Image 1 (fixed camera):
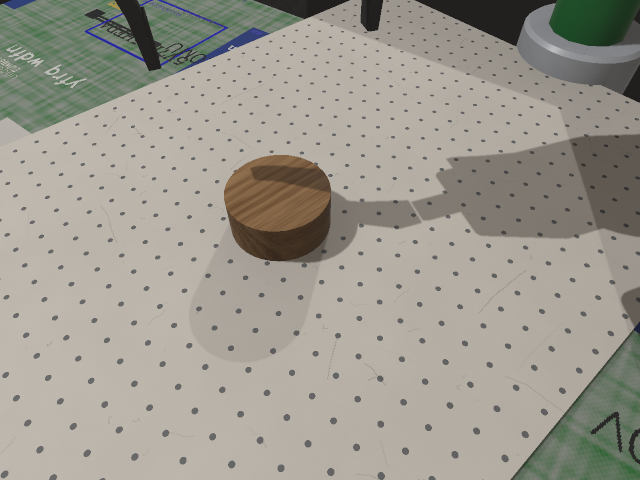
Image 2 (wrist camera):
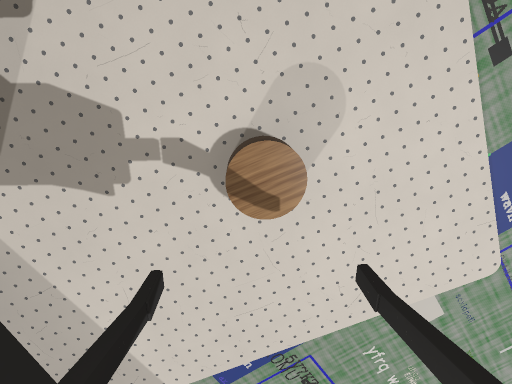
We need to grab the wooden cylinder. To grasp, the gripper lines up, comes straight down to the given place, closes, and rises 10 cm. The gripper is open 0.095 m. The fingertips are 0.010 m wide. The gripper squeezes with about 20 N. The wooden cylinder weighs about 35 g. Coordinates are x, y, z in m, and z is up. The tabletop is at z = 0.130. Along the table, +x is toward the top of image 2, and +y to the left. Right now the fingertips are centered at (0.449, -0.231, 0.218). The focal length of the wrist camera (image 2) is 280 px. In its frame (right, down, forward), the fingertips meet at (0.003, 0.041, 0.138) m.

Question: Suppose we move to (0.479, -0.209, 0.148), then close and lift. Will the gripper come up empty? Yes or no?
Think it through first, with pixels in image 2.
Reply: Open fingertips: (151, 179) and (290, 177)
Their height above the table: 0.018 m
Way in: a finger hits the wooden cylinder at (293, 173).
Answer: Yes
